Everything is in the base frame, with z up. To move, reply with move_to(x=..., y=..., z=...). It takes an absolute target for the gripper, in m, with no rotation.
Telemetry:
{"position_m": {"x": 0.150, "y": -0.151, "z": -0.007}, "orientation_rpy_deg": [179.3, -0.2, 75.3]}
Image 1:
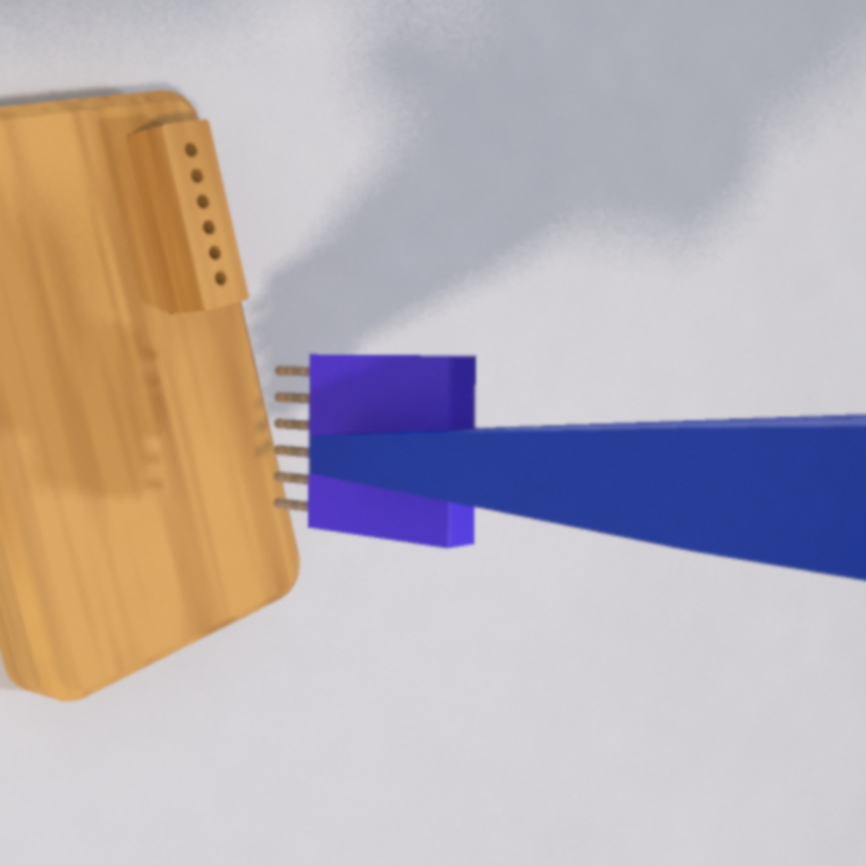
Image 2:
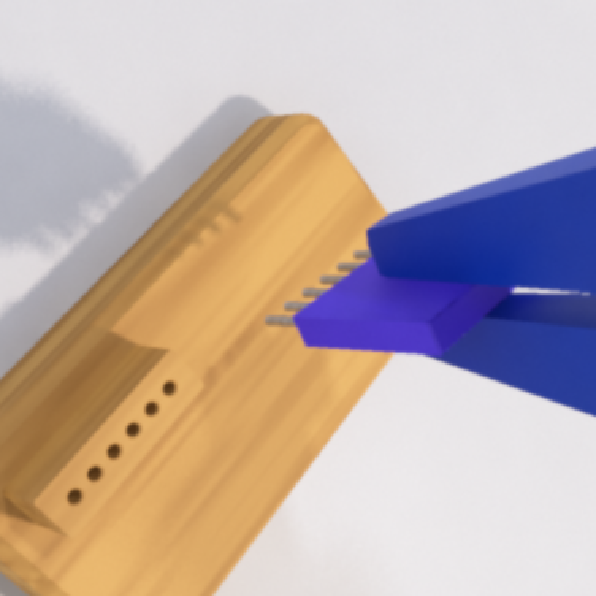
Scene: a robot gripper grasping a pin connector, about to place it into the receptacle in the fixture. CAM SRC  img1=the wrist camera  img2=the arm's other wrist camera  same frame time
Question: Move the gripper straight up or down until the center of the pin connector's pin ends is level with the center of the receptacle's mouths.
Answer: move_to(x=0.150, y=-0.151, z=-0.015)
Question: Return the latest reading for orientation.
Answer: [179.3, -0.2, 75.3]
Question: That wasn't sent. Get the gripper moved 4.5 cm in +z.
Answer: move_to(x=0.150, y=-0.151, z=0.038)
